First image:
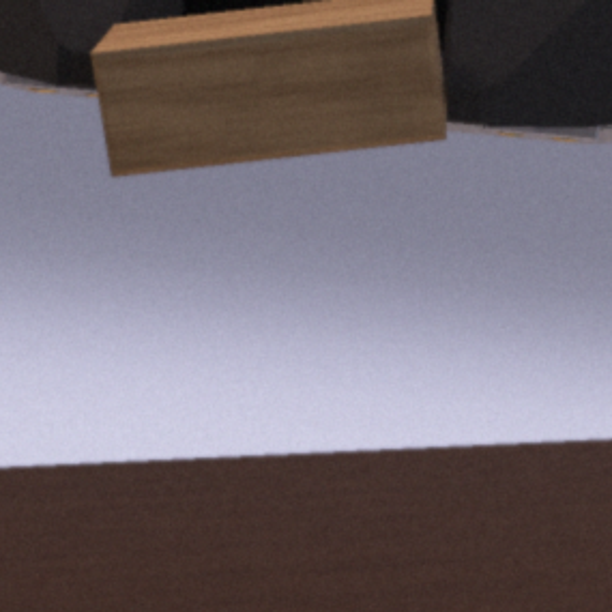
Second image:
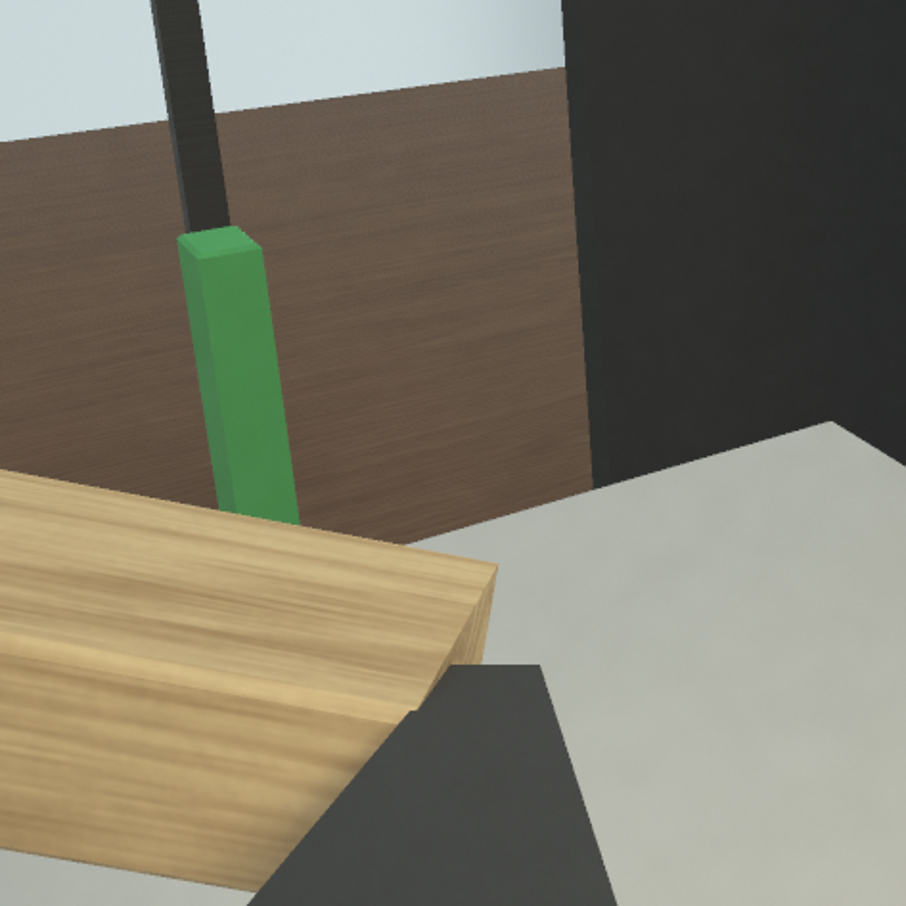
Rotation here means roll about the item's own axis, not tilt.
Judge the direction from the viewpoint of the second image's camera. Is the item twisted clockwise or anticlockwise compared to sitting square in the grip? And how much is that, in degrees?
Clockwise, 12°
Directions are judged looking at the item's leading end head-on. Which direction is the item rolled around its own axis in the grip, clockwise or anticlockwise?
Anticlockwise
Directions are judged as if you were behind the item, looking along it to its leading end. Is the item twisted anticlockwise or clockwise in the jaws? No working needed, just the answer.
Clockwise
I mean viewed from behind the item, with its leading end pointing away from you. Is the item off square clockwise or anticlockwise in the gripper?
Clockwise
